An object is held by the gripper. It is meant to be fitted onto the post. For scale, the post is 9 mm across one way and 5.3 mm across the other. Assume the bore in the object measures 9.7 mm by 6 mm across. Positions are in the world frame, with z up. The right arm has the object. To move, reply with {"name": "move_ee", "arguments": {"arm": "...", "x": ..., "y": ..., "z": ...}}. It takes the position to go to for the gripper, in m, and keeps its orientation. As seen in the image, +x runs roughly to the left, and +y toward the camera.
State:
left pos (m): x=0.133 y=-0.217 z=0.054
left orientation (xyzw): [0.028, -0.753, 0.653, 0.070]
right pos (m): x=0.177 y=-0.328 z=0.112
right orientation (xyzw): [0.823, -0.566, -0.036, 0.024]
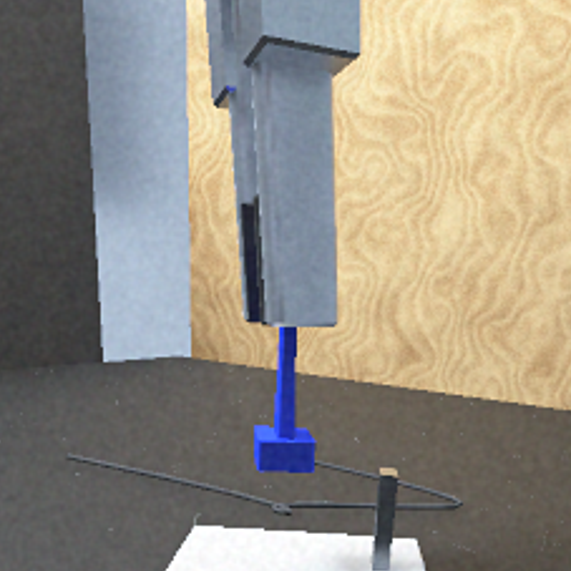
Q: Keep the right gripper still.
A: {"name": "move_ee", "arguments": {"arm": "right", "x": 0.177, "y": -0.328, "z": 0.112}}
